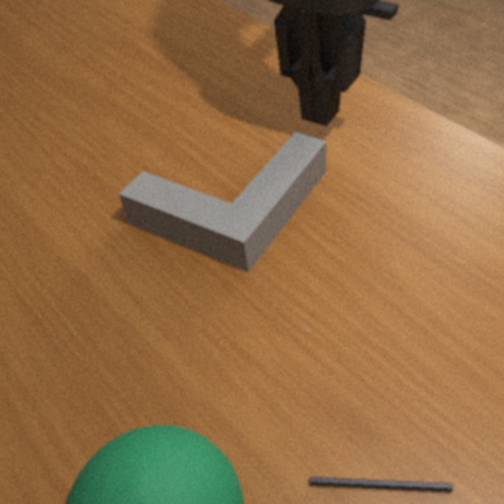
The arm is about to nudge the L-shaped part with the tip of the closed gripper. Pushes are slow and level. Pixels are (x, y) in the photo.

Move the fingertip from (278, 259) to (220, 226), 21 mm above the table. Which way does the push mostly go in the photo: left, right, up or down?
left

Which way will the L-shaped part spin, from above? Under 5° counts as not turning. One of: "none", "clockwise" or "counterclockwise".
clockwise
